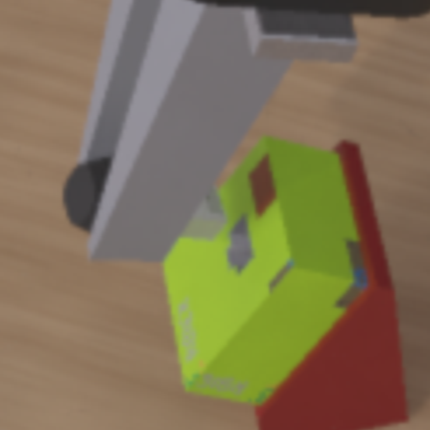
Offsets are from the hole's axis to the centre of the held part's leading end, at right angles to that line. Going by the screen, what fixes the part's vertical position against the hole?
Bring it lower
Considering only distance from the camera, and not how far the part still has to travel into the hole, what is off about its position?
It is too far from the camera
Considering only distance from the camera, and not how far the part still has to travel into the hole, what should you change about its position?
Move it closer to the camera
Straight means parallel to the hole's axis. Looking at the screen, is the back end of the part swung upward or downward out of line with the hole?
downward
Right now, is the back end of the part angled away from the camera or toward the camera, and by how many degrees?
Toward the camera, 4.5 degrees
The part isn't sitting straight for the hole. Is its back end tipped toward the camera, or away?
Toward
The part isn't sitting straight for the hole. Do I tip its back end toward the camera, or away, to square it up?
Away
